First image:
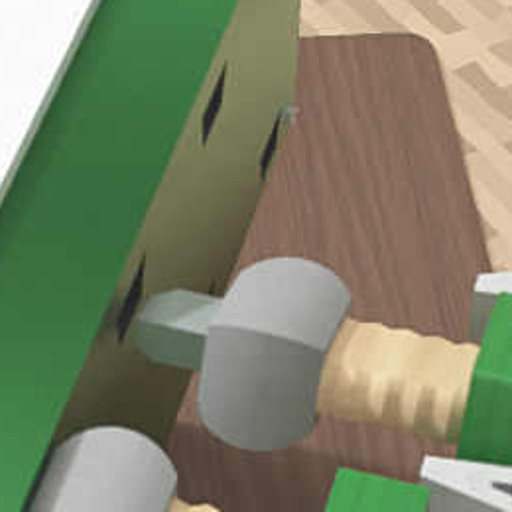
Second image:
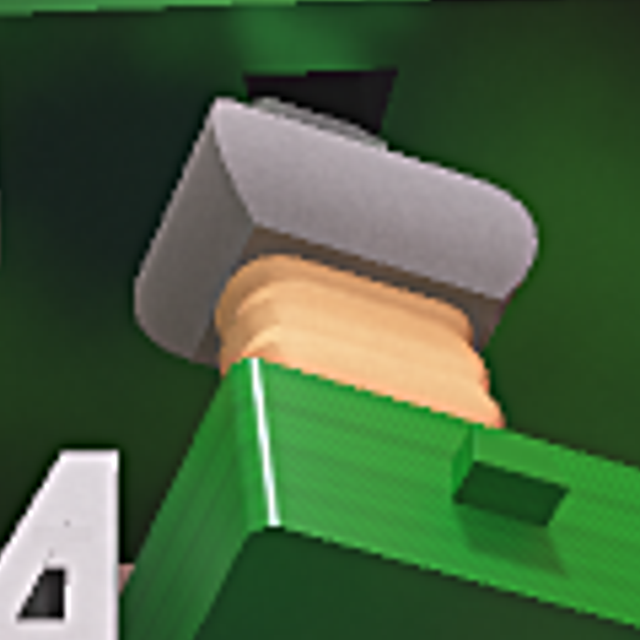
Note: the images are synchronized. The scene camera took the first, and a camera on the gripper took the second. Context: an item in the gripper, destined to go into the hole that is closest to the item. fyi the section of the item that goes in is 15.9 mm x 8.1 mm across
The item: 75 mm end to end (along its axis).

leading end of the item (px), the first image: (142, 321)
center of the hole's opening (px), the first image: (130, 303)
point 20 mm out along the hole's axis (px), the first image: (239, 328)
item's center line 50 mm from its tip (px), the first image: (417, 384)
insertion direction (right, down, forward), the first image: [-0.97, -0.20, 0.14]
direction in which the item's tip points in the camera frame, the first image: [-0.97, -0.20, 0.14]
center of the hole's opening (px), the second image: (319, 108)
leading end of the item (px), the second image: (302, 131)
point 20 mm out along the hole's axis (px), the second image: (344, 208)
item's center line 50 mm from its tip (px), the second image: (371, 453)
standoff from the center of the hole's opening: 2.9 mm
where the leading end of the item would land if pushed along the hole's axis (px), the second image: (299, 118)
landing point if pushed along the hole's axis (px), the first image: (126, 318)
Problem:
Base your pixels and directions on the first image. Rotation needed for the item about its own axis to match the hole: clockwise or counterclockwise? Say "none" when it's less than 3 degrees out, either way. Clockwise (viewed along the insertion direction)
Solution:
counterclockwise
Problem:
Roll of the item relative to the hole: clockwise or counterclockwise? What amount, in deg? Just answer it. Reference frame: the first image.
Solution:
clockwise, 22 degrees
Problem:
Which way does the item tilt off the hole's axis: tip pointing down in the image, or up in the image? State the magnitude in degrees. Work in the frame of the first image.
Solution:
0 degrees
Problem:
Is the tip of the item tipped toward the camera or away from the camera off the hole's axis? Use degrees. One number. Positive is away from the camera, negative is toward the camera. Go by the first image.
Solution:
0
